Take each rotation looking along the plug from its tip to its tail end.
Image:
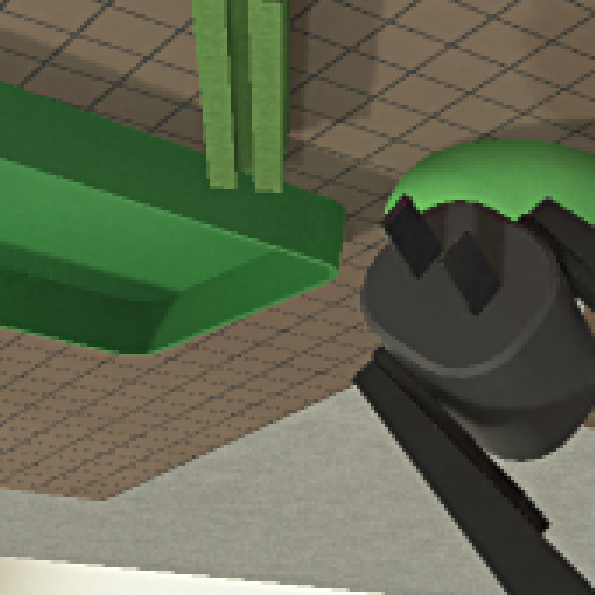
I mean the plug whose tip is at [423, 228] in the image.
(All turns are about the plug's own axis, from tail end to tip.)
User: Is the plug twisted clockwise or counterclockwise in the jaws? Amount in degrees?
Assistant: counterclockwise, 9 degrees
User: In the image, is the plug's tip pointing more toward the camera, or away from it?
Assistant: toward
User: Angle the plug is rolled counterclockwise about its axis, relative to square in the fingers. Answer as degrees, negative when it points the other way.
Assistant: +9
